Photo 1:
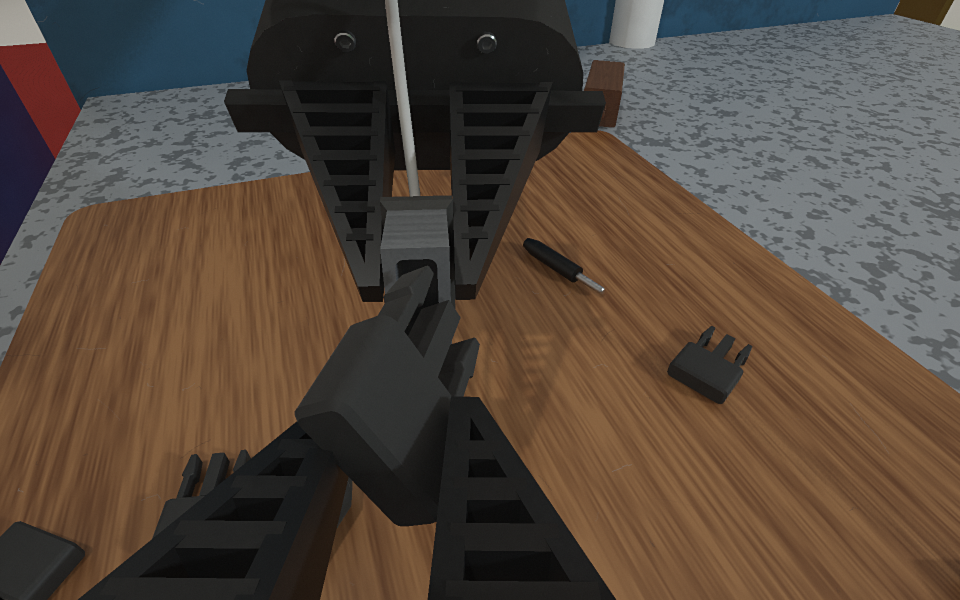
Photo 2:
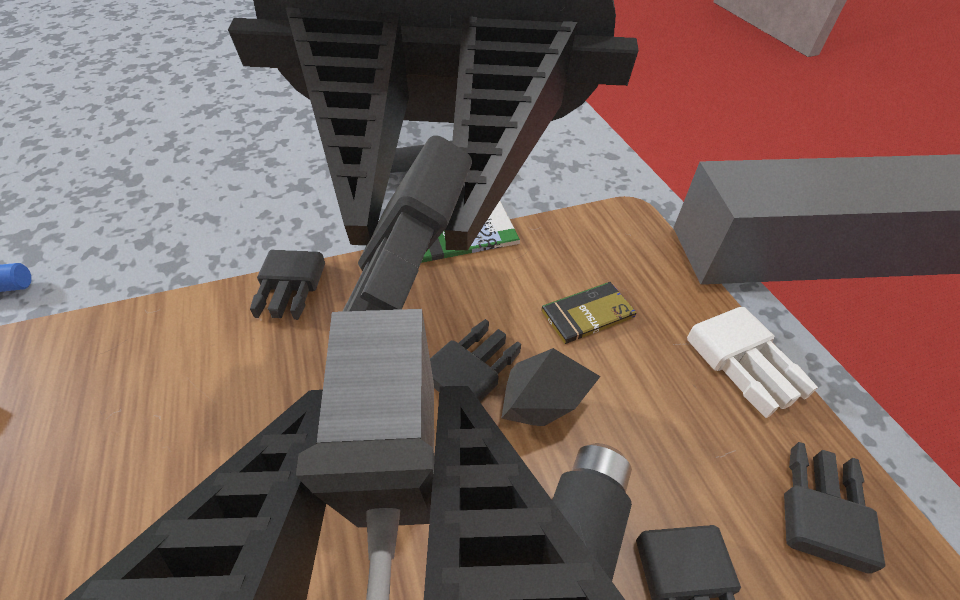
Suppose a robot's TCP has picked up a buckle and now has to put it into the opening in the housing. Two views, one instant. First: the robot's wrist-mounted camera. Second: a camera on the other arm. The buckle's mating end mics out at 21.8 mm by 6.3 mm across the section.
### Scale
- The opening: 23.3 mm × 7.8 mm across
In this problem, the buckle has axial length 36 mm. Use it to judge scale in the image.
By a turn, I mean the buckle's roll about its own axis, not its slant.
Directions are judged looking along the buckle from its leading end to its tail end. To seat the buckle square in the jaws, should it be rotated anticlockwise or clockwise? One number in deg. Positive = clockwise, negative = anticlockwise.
-29

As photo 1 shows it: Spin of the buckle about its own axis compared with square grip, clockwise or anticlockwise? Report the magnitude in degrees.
anticlockwise, 29°

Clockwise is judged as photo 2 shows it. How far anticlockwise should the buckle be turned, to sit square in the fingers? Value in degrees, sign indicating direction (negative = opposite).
29

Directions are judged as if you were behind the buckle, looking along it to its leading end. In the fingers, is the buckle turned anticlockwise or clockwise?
anticlockwise
